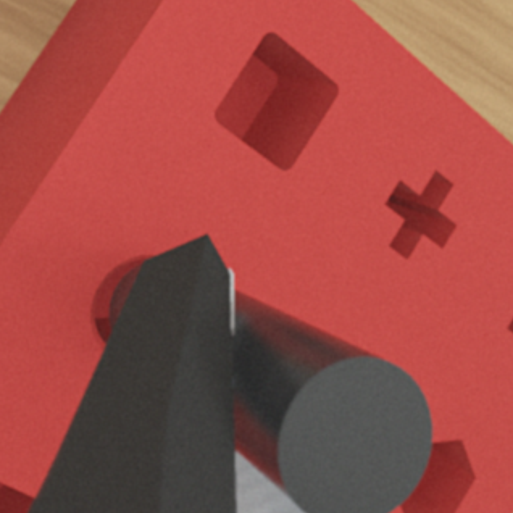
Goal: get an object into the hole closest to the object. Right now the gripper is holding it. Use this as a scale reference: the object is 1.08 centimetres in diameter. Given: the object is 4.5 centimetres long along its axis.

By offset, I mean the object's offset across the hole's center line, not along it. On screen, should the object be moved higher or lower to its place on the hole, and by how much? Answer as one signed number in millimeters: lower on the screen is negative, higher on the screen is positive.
-0.8 mm
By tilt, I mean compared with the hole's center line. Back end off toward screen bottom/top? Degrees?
Toward screen top, 7°
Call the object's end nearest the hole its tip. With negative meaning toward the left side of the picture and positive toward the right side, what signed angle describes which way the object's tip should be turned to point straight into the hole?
-5°
